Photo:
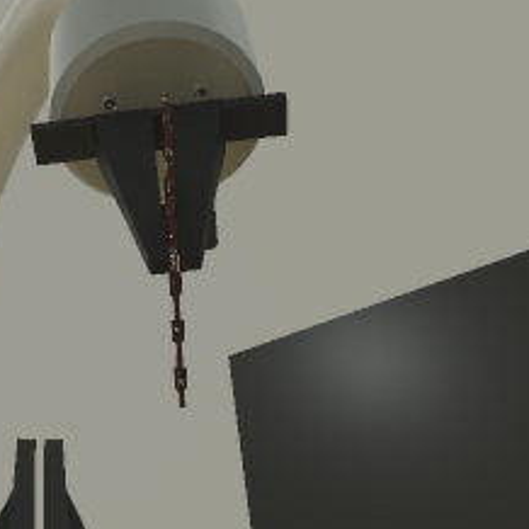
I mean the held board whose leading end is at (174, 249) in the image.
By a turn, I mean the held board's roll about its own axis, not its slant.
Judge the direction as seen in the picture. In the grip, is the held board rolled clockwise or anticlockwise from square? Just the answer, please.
Clockwise
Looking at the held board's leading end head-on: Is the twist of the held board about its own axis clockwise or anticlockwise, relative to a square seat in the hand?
Clockwise
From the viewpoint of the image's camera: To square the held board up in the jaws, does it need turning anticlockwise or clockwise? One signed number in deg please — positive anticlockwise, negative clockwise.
+3
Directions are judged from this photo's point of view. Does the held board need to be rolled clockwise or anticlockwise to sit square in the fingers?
Anticlockwise
